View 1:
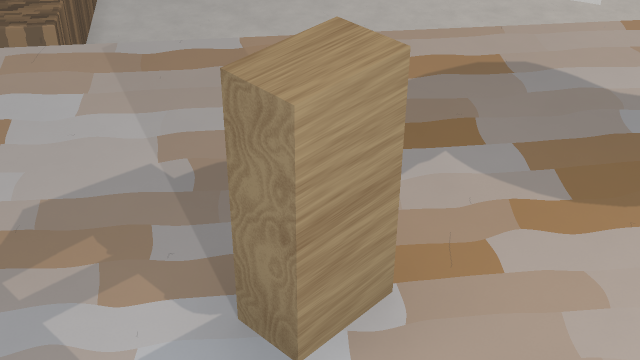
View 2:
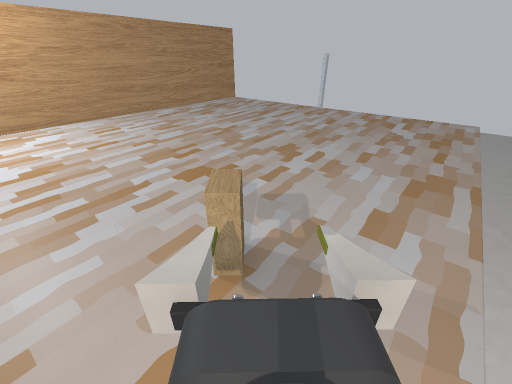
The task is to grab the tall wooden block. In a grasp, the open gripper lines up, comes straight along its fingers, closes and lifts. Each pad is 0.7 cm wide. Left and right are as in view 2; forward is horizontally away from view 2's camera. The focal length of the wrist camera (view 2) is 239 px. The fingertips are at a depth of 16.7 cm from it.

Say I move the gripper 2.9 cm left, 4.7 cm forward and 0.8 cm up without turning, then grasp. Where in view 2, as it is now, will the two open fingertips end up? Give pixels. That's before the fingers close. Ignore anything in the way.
(190, 188) and (272, 187)

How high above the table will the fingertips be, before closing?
11.3 cm

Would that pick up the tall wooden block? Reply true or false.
false
